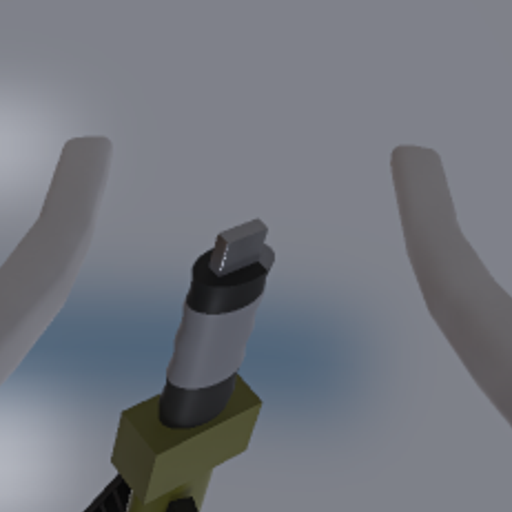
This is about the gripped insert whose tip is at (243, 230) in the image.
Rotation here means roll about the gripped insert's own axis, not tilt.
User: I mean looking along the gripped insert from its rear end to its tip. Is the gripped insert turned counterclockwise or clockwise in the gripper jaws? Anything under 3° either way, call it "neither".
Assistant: Clockwise
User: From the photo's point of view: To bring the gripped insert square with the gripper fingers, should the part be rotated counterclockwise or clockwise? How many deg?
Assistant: Clockwise, 16°
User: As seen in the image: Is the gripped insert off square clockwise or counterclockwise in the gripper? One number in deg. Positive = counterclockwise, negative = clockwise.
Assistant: +16
